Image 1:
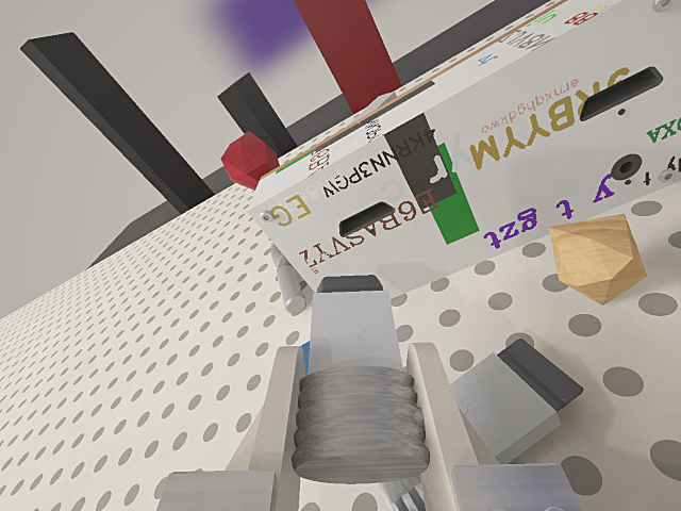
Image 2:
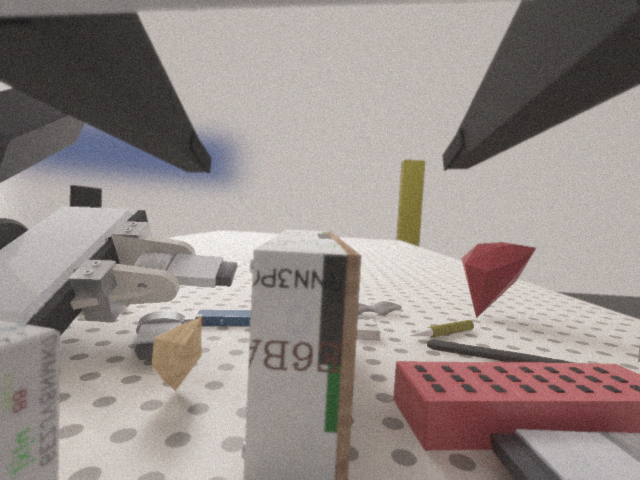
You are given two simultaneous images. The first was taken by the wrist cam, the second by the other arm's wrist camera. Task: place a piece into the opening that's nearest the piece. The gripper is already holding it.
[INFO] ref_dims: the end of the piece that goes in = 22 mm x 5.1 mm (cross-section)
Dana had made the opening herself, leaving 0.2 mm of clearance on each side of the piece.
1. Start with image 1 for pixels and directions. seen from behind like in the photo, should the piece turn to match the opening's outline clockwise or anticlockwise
anticlockwise

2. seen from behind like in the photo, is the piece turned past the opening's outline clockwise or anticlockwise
clockwise

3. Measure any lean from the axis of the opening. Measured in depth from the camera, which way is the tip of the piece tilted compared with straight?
Away from the camera

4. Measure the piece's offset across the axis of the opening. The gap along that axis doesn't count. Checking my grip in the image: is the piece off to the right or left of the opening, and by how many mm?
Left, 7 mm

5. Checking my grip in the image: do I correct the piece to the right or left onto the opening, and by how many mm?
Right, 7 mm

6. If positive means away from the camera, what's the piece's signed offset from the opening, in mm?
+6 mm

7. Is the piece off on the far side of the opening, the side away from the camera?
Yes
